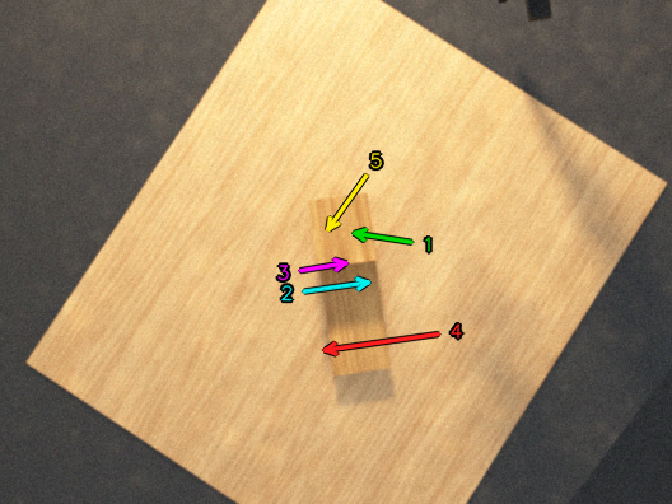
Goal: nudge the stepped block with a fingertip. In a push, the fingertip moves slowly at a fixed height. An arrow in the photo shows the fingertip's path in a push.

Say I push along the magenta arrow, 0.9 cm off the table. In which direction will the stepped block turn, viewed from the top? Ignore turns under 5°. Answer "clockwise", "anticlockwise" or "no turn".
no turn
